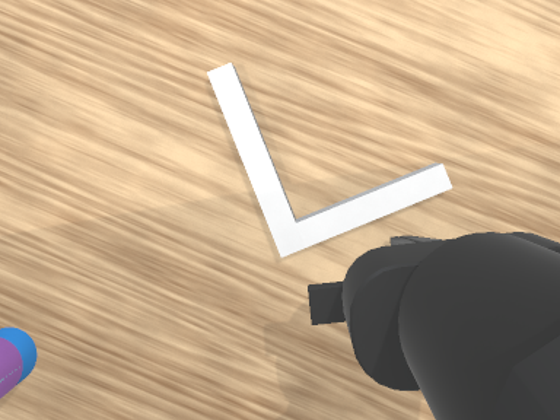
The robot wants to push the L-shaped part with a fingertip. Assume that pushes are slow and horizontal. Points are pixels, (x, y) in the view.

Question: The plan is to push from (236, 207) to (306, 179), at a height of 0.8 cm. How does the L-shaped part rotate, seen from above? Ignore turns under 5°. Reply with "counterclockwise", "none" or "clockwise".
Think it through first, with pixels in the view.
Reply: In the view, it goes mostly right.
The center of mass is at (308, 179).
The push's line passes through the center of mass.
Pushing right, through the center of mass, slides it with almost no turn.
Answer: none
